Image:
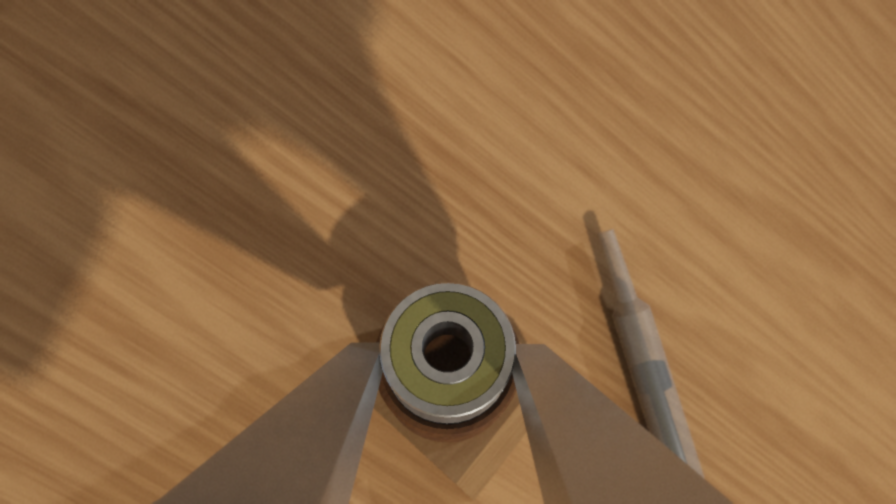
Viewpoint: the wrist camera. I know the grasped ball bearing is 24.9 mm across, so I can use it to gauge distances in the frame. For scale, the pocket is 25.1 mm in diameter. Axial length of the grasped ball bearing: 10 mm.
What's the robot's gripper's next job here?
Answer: It's lined up and straight, so guide it straight in.
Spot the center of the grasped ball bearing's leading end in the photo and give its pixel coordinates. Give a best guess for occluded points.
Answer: (447, 358)
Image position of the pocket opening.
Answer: (447, 358)
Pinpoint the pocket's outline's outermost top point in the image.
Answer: (447, 298)
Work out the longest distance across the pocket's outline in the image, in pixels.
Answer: 126 px
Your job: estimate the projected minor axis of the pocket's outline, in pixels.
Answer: 125 px
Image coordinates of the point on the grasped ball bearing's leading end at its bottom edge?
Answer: (447, 423)
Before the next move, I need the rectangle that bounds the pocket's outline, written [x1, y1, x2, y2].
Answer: [384, 298, 510, 424]
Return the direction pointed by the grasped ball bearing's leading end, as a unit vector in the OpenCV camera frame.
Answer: [0.00, 0.38, 0.93]
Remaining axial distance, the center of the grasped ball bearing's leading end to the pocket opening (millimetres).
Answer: Hard to tell when looking along the axis: roughly 0 to 4 mm. A side view would settle it.
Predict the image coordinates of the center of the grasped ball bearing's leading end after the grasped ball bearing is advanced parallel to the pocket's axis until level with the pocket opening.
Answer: (447, 358)
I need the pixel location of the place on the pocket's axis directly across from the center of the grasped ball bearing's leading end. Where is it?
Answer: (447, 358)
